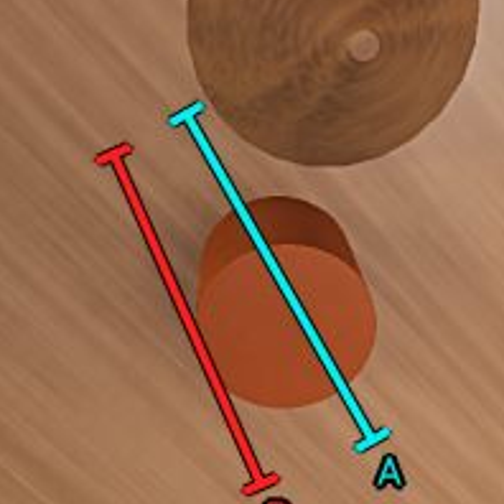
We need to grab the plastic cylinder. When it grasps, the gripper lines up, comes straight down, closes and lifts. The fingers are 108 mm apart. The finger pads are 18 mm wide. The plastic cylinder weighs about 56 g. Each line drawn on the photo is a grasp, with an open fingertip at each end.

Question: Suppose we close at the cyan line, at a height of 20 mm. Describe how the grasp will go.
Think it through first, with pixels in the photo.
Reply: Open fingertips: (186, 114) and (372, 440)
Way in: clear.
The fingers overlap it by 20 mm from their tips.
Width at the pads: 44 mm
Once gripped, the pads press on it head-on.
Weight: about 56 g
Center of mass: (280, 297), 2 mm horizontally from the middle of where it's gripped
The pads can hold that.
Answer: It's held firmly, and lifts cleanly.
